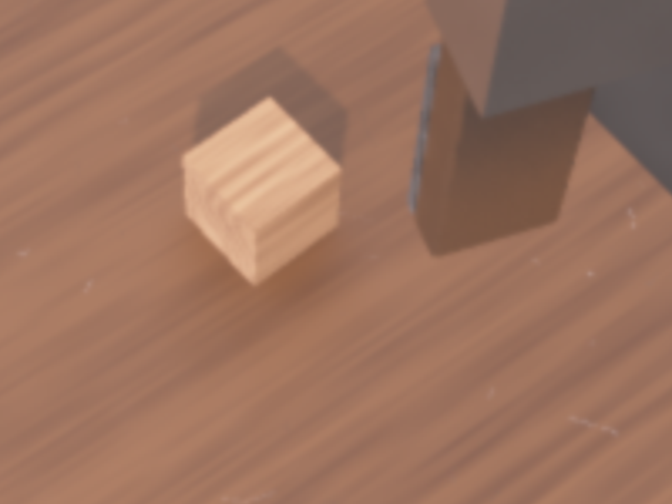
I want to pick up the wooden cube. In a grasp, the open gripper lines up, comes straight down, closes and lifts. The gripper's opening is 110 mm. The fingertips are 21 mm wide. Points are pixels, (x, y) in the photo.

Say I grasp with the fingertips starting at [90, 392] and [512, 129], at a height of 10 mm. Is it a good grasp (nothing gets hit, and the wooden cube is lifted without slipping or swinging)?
Yes.
